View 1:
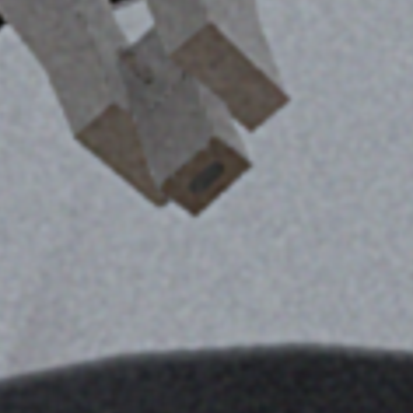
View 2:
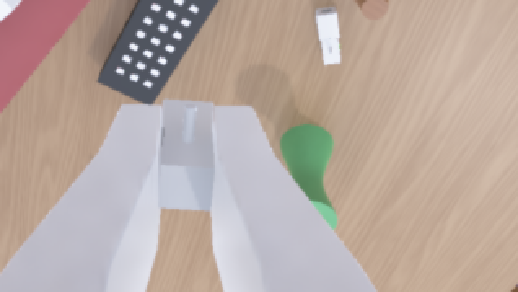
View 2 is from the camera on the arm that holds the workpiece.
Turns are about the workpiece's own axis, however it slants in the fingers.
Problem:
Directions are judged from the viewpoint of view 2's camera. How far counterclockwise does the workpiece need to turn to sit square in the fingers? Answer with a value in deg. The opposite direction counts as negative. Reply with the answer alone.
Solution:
3
